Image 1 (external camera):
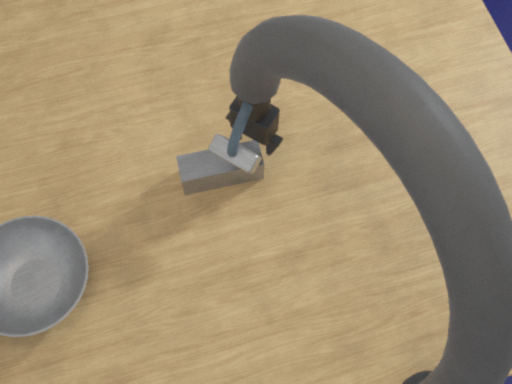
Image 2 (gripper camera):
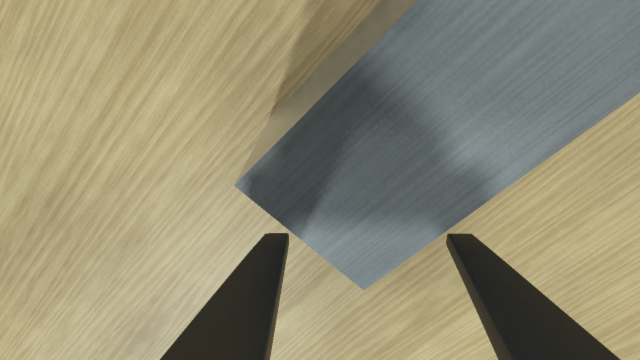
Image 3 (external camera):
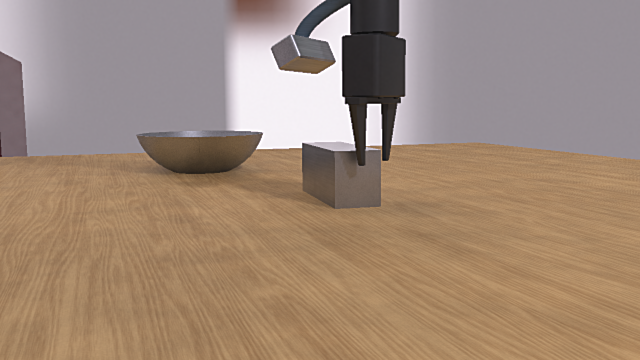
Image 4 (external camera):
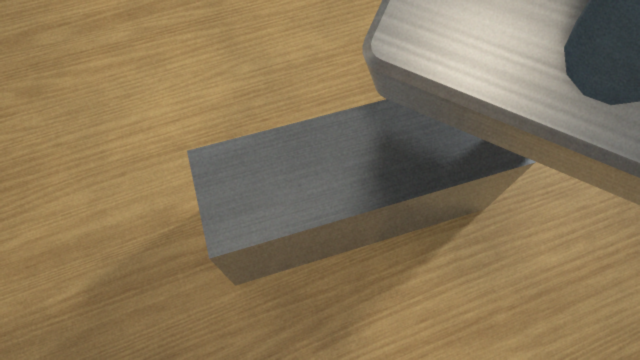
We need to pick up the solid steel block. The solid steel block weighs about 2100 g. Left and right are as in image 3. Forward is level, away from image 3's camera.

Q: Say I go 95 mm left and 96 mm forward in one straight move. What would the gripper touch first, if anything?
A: The solid steel block
